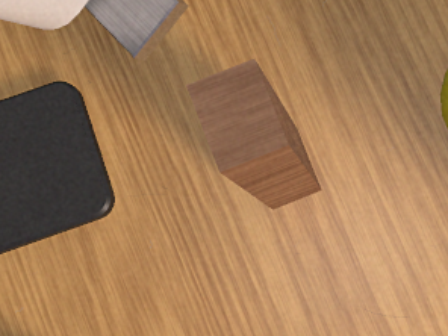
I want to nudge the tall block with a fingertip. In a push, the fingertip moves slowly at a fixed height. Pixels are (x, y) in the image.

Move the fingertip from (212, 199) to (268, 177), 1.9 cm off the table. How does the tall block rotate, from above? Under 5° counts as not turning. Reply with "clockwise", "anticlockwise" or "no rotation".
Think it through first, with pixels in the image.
In the image, it goes mostly right.
The center of mass is at (265, 146). Projected to the push's height, it's at (278, 161).
The push's line passes below the center of mass.
Pushing right, below the center of mass, turns it counterclockwise.
Answer: anticlockwise
